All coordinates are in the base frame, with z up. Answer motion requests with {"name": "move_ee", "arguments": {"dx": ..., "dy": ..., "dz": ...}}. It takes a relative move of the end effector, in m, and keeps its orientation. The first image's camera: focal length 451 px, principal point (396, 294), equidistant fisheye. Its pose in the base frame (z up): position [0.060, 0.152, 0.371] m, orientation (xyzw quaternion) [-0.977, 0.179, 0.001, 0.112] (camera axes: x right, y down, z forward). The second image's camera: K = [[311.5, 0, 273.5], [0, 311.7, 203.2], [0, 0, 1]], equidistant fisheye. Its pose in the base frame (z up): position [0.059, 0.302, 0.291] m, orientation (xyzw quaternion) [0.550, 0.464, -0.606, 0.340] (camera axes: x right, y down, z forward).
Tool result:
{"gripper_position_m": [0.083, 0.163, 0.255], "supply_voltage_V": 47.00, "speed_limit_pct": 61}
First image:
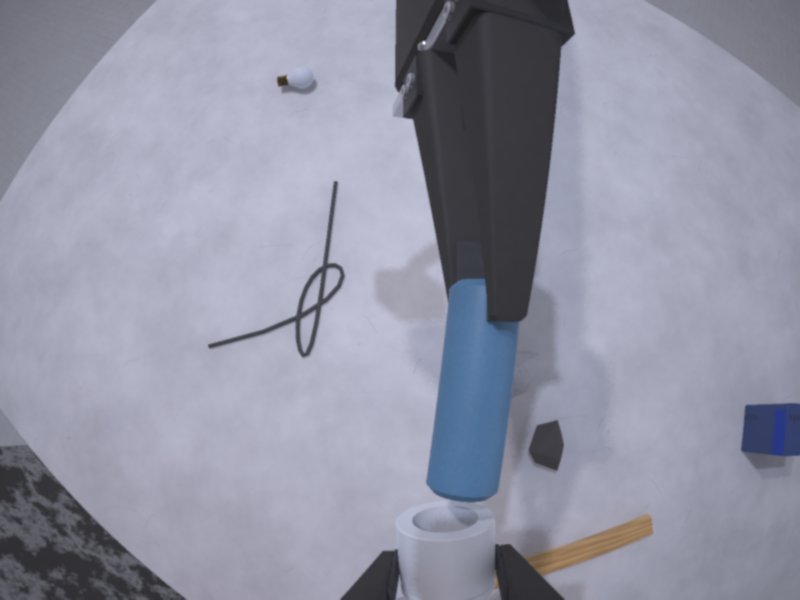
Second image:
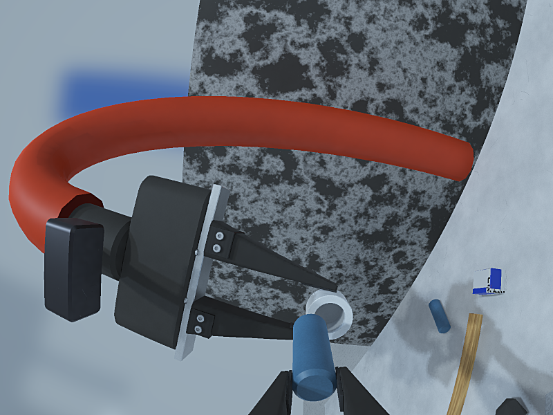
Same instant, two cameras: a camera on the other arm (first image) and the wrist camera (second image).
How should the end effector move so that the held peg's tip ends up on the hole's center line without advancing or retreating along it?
{"name": "move_ee", "arguments": {"dx": -0.003, "dy": 0.003, "dz": -0.012}}
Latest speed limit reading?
61%
